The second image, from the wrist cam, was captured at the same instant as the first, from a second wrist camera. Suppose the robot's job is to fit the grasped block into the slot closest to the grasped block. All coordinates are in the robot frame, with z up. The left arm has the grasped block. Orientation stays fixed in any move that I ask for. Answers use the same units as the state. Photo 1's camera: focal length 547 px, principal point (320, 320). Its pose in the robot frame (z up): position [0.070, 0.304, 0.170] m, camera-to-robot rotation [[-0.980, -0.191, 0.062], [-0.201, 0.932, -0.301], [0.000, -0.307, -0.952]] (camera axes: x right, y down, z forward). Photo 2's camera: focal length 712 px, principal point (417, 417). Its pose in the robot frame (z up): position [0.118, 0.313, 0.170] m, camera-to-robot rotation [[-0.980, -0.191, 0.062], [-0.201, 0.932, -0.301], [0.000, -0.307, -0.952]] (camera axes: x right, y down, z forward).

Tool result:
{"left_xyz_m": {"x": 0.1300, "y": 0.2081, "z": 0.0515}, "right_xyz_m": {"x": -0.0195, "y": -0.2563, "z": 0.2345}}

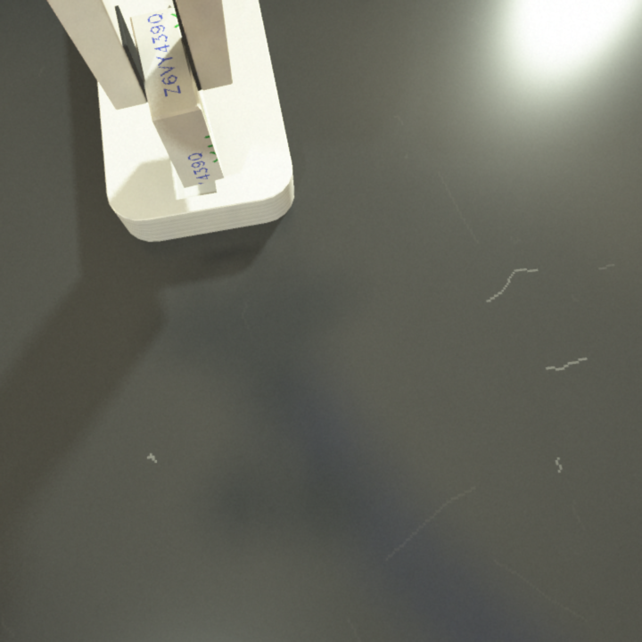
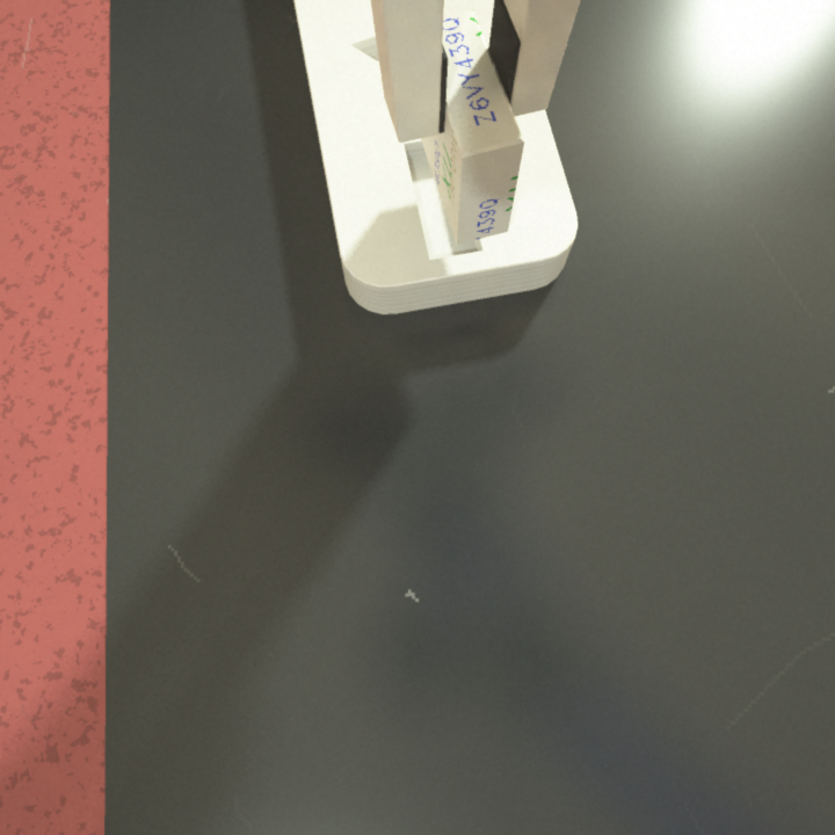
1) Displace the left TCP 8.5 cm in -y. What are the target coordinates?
{"x": 0.1300, "y": 0.1231, "z": 0.0515}

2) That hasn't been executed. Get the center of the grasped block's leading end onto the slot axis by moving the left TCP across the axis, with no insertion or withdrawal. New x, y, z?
{"x": 0.1347, "y": 0.2053, "z": 0.0515}
